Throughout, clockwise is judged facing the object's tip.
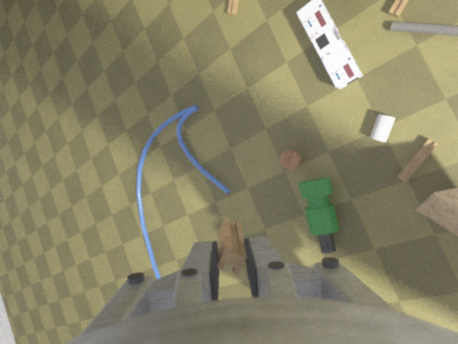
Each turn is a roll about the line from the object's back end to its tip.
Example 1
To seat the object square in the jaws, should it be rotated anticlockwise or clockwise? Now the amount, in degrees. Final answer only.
27° clockwise
